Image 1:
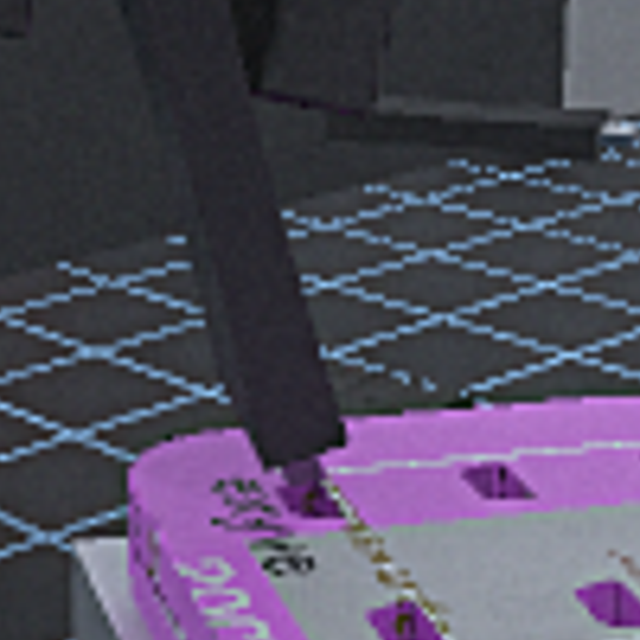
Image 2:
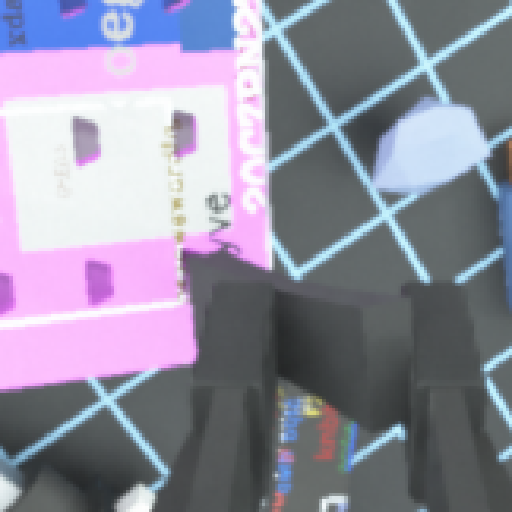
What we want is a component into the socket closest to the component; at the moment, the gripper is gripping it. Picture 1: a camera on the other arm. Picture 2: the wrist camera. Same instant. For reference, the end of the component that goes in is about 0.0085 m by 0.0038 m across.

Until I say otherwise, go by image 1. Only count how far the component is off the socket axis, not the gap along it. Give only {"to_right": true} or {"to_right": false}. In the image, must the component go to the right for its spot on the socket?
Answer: {"to_right": true}

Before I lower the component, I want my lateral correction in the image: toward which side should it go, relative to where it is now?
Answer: The right.

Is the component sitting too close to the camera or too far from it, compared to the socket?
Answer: Too far

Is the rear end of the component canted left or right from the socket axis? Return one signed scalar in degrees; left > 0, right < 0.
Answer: 13

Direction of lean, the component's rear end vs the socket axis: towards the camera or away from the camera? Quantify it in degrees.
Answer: 14° towards

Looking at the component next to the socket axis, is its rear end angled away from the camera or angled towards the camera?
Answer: towards
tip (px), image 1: [296, 464]
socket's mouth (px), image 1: [308, 500]
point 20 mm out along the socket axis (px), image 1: [310, 290]
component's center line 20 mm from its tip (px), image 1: [247, 282]
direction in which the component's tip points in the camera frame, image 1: [0.27, 0.81, 0.52]
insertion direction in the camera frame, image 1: [0.02, 0.94, 0.33]
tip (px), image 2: [196, 293]
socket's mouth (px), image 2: [193, 270]
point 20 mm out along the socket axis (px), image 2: [209, 309]
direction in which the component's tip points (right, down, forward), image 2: [-0.52, -0.04, 0.85]
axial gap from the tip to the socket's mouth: 2.0 mm
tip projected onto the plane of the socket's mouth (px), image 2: [195, 289]
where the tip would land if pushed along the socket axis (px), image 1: [296, 484]
